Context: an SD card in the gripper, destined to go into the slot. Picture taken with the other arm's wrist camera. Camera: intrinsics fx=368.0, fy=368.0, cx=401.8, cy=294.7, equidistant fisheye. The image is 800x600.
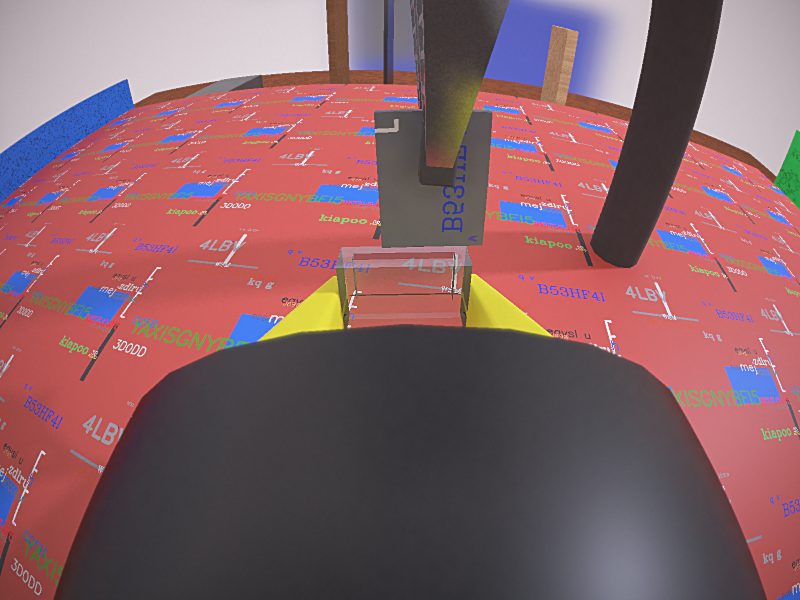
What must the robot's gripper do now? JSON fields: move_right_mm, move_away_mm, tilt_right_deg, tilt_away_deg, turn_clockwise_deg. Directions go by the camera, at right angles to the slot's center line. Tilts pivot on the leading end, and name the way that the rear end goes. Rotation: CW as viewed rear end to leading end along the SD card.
{"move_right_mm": -6.8, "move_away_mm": 0.1, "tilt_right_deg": 1, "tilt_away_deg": 1, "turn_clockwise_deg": 1}
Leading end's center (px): (432, 244)
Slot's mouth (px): (403, 255)
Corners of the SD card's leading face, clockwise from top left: (382, 244), (480, 241), (482, 245), (381, 248)
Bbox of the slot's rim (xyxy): [352, 252, 455, 260]
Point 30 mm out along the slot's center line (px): (401, 132)
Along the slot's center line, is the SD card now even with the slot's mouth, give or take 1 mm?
No
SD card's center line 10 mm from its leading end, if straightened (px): (433, 205)
